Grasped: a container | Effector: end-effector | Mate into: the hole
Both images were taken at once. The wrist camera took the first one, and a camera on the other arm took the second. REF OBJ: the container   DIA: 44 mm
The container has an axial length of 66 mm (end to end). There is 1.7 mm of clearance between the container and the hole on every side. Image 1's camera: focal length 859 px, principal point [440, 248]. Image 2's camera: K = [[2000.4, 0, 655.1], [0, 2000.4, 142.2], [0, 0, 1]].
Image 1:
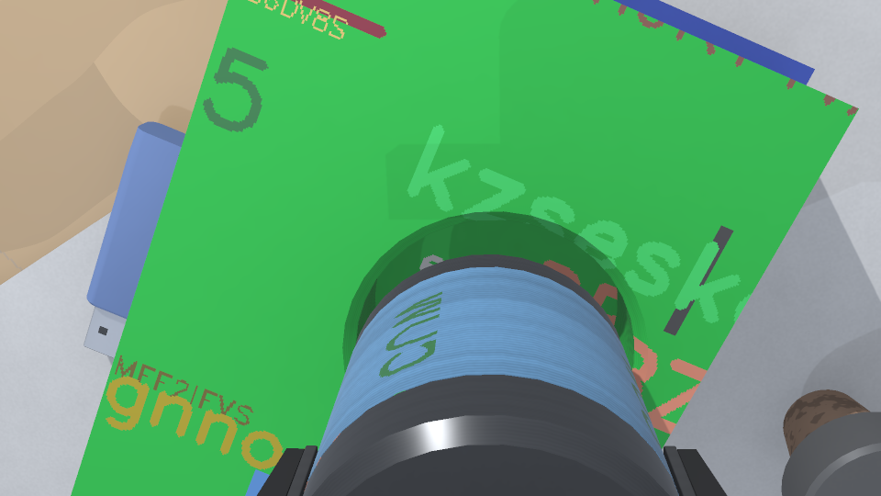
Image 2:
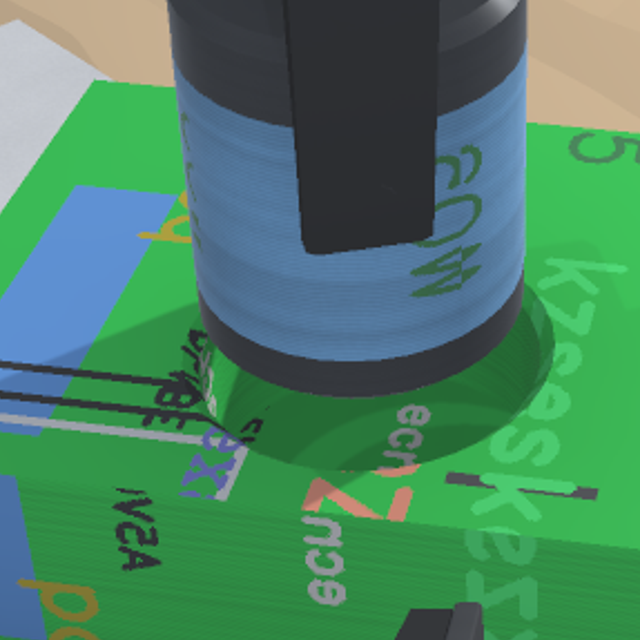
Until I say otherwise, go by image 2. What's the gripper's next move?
It's lined up and straight, so slide it straight in.
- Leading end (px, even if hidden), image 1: [487, 380]
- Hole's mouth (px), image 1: [493, 358]
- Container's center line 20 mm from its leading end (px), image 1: [488, 445]
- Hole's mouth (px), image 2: [370, 344]
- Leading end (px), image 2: [363, 300]
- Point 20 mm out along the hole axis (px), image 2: [363, 228]
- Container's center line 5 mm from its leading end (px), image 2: [362, 272]
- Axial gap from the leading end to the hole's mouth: 7 mm
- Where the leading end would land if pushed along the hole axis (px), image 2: [365, 341]
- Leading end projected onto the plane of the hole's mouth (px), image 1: [488, 361]
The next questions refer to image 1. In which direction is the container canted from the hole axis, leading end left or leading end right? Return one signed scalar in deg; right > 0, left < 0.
-1
